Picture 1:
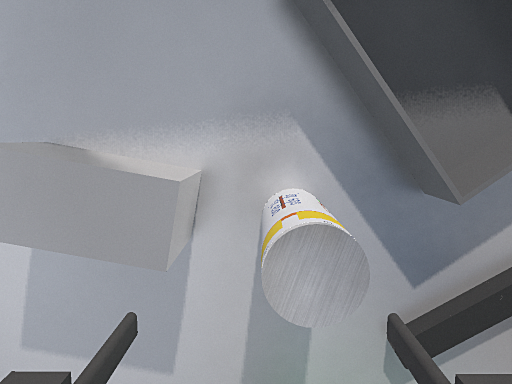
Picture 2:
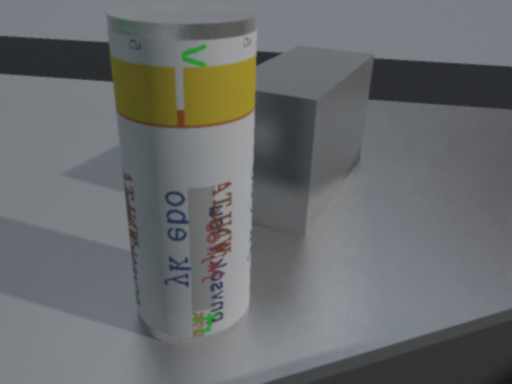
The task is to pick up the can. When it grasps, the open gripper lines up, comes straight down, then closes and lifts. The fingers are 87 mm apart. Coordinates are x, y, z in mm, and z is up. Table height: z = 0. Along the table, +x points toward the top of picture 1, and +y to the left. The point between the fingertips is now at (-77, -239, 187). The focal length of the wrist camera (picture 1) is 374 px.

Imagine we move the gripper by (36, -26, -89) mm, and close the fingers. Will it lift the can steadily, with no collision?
No.

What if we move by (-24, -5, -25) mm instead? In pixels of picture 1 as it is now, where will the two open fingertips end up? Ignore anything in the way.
(171, 348) and (376, 349)

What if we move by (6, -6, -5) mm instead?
(158, 301) and (400, 302)

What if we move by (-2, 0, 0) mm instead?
(138, 328) and (386, 329)

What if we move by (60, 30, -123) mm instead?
(149, 146) and (281, 146)
